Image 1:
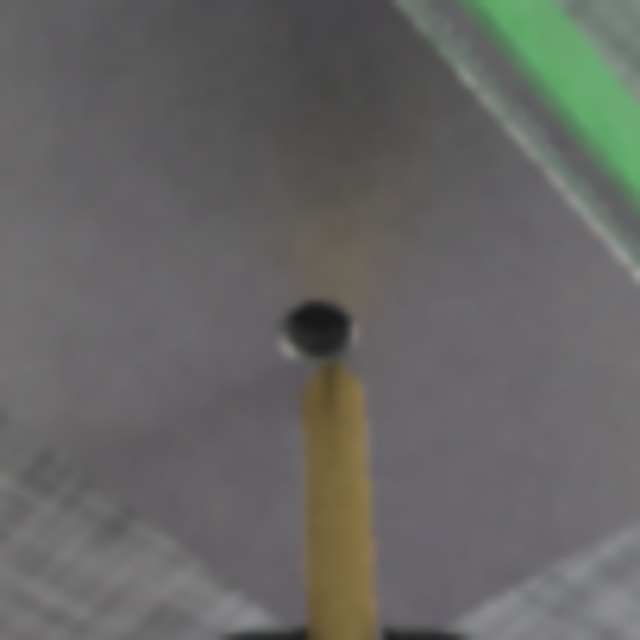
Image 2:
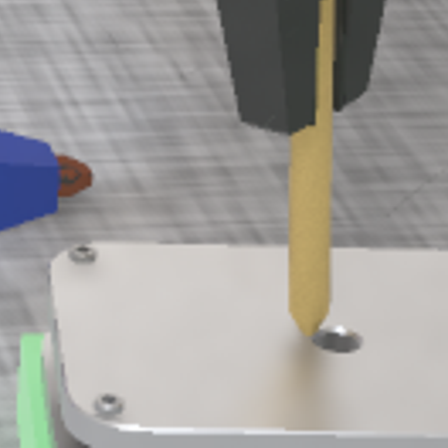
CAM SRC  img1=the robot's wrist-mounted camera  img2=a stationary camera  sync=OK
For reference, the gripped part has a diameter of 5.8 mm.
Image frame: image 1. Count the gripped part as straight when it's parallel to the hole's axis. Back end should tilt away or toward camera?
toward

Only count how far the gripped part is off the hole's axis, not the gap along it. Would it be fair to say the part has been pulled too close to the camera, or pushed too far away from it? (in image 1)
pushed

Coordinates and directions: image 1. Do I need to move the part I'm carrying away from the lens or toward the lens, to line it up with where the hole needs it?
I need to move it toward the lens.

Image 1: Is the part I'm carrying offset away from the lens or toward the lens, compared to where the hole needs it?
It's offset away from the lens.

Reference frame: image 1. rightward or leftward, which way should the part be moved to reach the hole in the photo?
leftward

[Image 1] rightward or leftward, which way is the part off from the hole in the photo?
rightward

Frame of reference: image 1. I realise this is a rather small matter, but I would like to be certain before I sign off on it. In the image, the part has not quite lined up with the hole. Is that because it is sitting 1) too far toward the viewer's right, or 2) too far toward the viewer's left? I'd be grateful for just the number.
1

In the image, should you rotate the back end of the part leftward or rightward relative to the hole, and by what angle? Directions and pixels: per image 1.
Leftward, 2°

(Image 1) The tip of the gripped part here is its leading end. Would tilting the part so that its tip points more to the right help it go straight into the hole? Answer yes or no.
yes
